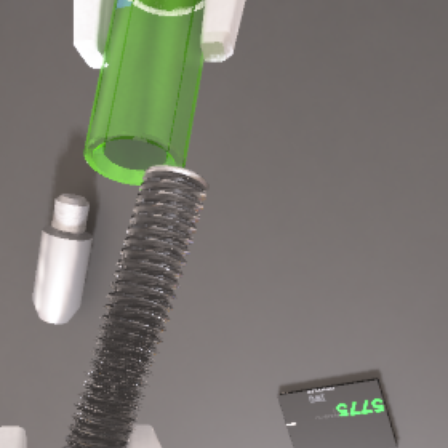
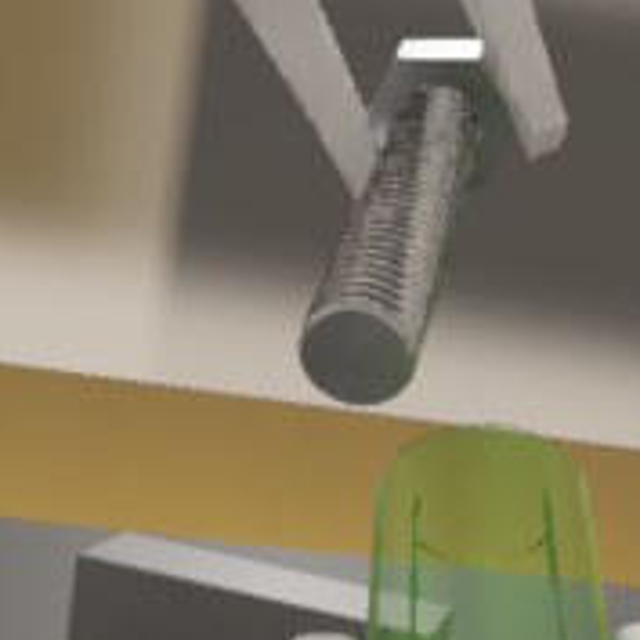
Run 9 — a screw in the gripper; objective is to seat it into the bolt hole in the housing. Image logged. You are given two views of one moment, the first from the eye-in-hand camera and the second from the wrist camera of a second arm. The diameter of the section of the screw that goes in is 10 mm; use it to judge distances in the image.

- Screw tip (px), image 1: (176, 178)
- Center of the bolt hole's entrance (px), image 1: (133, 162)
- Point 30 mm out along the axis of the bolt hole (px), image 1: (100, 333)
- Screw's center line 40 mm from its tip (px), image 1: (98, 440)
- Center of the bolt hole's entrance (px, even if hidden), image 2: (481, 502)
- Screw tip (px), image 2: (355, 358)
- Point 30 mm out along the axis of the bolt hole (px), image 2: (472, 295)
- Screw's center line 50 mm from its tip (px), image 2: (439, 126)
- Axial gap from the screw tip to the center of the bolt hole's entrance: 7.5 mm
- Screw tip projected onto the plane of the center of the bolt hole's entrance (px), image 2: (350, 417)
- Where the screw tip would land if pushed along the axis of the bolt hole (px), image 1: (185, 131)

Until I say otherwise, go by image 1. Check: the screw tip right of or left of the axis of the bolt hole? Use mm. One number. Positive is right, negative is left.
7.1

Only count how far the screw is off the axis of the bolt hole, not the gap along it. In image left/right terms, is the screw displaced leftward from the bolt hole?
No

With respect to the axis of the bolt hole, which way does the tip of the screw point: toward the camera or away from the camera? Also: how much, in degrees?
Toward, 7°

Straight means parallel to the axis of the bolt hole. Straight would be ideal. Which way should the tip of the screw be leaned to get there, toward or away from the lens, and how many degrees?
Away from the lens, 7°

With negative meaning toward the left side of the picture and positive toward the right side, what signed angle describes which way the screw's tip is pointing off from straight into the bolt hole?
+6°

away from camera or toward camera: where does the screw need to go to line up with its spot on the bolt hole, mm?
away from camera, 11.4 mm

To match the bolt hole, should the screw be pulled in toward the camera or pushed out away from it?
Pushed out

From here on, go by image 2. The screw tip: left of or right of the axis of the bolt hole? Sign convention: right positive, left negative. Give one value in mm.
-10.3
